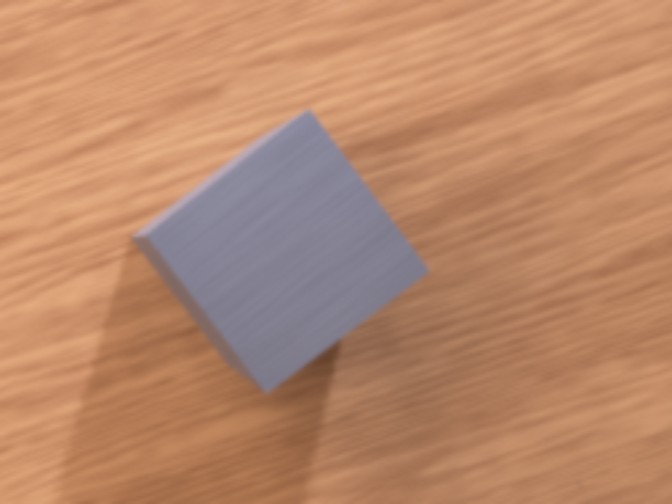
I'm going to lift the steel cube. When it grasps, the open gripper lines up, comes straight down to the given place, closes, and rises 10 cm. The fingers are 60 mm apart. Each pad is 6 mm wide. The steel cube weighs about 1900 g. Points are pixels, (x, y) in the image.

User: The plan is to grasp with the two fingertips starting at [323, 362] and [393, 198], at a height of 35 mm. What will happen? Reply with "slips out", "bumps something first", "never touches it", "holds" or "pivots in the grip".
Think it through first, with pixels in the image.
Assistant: Way in: clear.
The fingers overlap it by 27 mm from their tips.
They meet a corner or a slope.
That's too steep for friction to hold.
Answer: slips out
